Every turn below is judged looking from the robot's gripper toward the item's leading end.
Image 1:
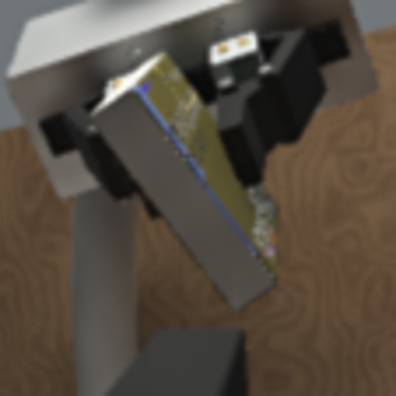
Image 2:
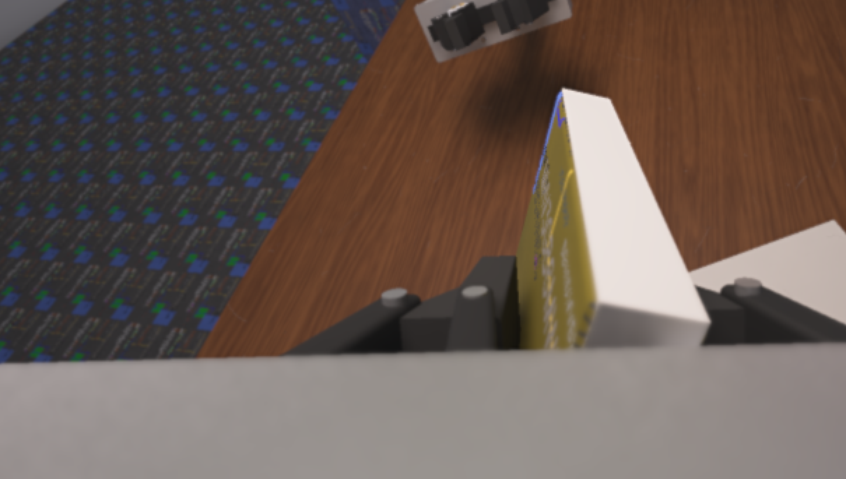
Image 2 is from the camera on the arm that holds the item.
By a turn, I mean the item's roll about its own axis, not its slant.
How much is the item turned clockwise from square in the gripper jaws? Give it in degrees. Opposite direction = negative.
+17
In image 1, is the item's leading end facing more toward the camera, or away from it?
toward
